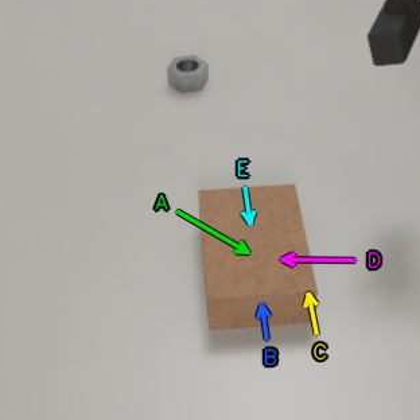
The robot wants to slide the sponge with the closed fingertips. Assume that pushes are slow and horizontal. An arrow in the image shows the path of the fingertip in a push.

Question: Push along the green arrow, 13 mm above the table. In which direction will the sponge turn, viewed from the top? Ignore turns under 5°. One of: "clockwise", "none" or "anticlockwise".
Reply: clockwise
